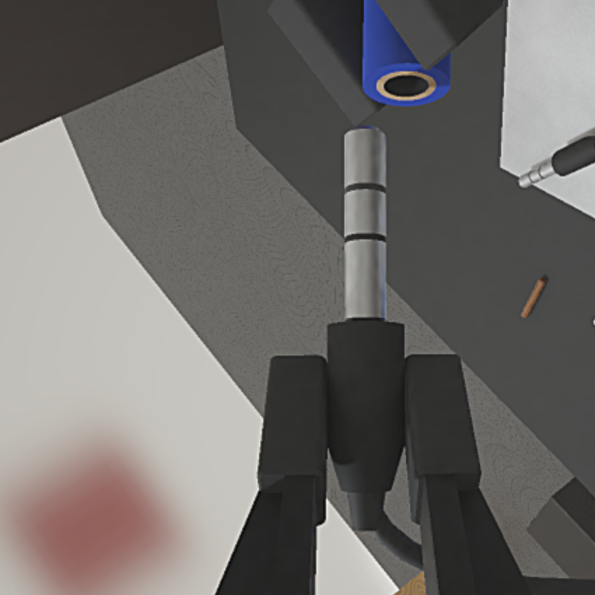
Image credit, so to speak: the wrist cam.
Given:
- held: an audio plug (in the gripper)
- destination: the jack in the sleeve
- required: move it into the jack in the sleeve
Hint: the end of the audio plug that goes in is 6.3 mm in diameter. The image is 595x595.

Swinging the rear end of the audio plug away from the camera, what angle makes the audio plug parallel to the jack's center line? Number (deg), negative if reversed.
-2
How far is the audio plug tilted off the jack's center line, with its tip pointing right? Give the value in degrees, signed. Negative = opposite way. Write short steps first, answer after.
Tip at [364, 130]
50 mm back along its center line: [366, 455]
If it were straight, that would be at [358, 455]
The difference has a component of 7.4 px right
At about 6.53 px/mm, that's 7.4 / 6.53 = 1.1 mm
Its rear end leans asin(1.1 / 50) = 1° that way, so its tip points left
Final answer: -1
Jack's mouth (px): [406, 86]
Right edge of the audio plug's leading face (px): [379, 130]
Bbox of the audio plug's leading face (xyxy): [350, 124, 379, 136]
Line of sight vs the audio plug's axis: 68°
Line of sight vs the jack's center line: 64°
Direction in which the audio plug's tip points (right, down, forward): [0.00, -1.00, 0.00]
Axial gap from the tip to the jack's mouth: 7.6 mm
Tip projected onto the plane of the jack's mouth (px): [365, 82]
